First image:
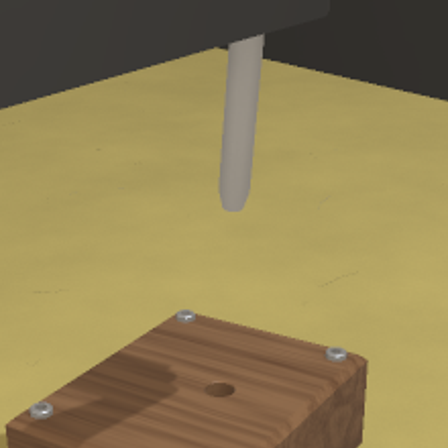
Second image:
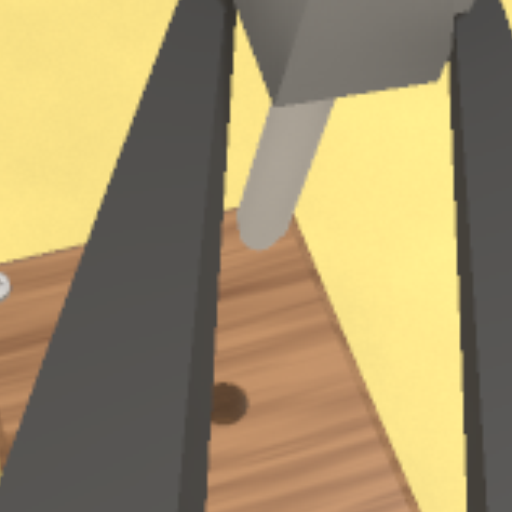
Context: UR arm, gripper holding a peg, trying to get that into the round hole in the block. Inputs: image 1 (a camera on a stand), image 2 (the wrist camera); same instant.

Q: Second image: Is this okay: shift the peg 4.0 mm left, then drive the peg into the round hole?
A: Not yet. Swing the peg's back end 9 degrees left and 2 degrees farther from the camera, pivoting on its tip. Then make that move, and slide it straight in.
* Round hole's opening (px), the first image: x=219, y=388
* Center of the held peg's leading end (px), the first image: x=232, y=207
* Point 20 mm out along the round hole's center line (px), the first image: x=219, y=304
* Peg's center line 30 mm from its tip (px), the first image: x=245, y=53
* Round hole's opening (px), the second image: x=223, y=402
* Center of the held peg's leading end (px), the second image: x=257, y=235
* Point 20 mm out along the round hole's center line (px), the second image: x=222, y=330
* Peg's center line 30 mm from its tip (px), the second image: x=310, y=77
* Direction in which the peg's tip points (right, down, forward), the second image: [-0.23, 0.69, 0.69]
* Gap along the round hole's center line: 41.8 mm
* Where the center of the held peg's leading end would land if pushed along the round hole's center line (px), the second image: x=252, y=403
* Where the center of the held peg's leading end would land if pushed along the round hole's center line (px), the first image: x=232, y=395

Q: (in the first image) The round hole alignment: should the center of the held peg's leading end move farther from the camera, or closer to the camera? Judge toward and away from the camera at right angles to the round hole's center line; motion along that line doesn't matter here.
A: Farther

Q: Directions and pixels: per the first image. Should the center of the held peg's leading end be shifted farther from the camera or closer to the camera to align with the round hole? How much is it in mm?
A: Farther, 3.0 mm

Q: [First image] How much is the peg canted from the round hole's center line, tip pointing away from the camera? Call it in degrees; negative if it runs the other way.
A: 8

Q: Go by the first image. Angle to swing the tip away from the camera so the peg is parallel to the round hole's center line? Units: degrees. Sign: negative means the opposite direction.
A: -8
